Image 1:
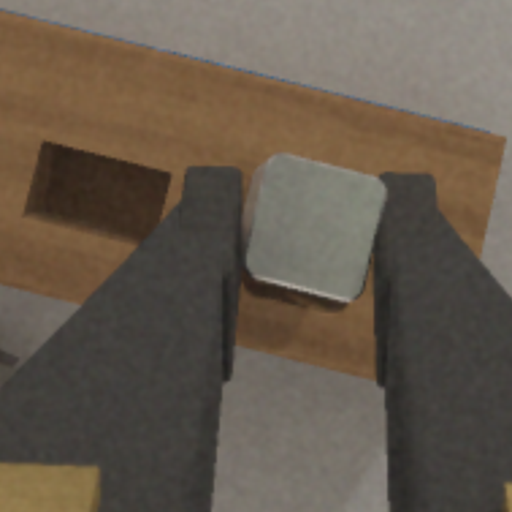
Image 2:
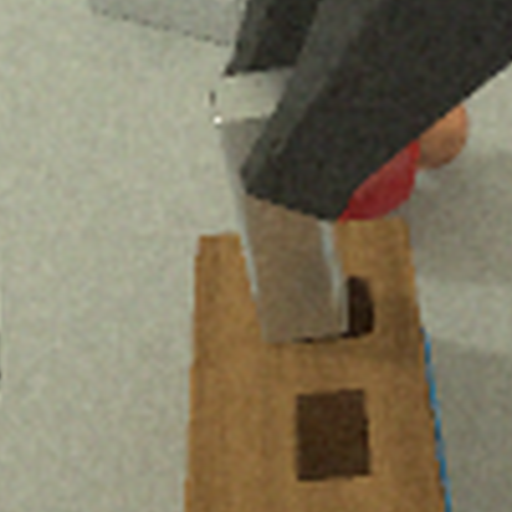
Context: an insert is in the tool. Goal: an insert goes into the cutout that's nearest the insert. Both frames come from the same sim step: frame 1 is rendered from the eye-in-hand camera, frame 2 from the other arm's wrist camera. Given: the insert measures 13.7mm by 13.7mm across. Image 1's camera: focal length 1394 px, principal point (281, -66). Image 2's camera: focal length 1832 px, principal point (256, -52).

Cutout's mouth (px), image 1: (304, 247)
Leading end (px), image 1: (292, 222)
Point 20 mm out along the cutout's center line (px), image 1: (306, 261)
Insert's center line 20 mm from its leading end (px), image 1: (302, 224)
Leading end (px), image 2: (305, 315)
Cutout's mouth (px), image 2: (324, 307)
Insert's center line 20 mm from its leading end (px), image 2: (283, 208)
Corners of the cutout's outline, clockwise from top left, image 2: (275, 282), (370, 273), (375, 334), (276, 343)
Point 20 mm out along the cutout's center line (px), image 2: (311, 204)
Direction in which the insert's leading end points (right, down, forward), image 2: [0.18, 0.90, 0.40]
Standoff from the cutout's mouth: 1 mm
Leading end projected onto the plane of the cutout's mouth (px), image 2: (306, 319)
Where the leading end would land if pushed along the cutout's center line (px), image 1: (292, 222)
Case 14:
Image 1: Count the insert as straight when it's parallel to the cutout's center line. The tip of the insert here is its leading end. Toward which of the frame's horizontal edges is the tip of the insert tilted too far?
Toward the bottom edge
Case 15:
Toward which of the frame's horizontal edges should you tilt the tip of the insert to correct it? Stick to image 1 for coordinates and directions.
Toward the top edge
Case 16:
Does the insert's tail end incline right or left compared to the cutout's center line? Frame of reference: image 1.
Right
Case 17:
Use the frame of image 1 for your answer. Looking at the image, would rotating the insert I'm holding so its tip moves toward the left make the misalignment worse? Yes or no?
Yes
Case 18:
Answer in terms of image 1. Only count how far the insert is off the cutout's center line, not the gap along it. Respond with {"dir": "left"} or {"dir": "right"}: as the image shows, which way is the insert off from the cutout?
{"dir": "left"}
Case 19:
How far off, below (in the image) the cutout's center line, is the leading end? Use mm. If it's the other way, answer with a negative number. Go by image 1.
-3
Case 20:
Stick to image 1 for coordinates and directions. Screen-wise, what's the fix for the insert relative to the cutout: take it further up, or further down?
Take it further down on the screen.
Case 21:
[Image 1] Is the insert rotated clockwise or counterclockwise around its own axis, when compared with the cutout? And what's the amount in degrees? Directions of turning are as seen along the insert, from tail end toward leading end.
0 degrees
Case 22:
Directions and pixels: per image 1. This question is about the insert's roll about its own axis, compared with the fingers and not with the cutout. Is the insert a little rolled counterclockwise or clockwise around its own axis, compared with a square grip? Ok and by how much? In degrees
12 degrees clockwise
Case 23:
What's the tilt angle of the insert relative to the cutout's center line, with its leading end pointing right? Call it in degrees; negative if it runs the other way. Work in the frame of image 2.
4
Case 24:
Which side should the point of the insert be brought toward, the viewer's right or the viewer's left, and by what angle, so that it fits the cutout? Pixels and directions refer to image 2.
The viewer's left, 4°
